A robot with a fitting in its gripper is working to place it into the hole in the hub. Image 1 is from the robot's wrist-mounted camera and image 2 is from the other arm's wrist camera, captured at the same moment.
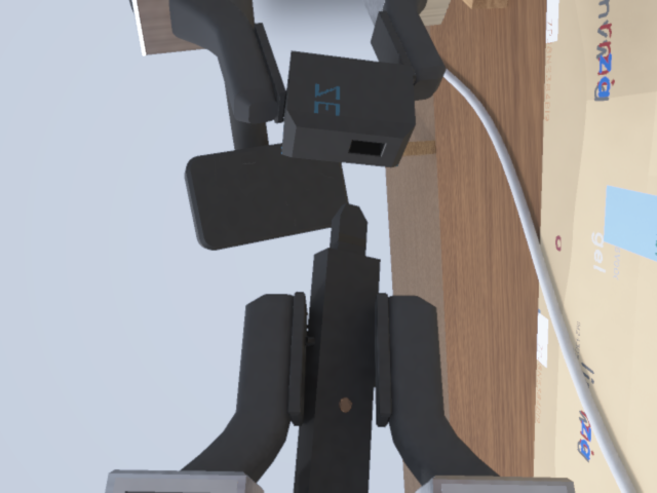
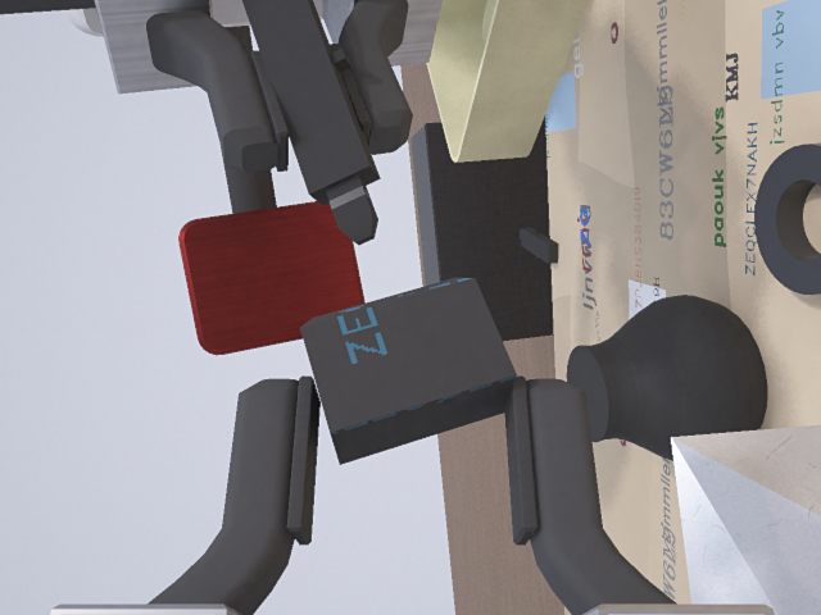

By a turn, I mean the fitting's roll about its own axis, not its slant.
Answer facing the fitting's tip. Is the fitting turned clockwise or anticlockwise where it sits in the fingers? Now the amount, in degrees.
anticlockwise, 29°
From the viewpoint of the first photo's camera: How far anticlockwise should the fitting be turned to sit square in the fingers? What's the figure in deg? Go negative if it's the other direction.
29
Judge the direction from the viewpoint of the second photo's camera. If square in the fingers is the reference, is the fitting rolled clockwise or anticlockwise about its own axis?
anticlockwise
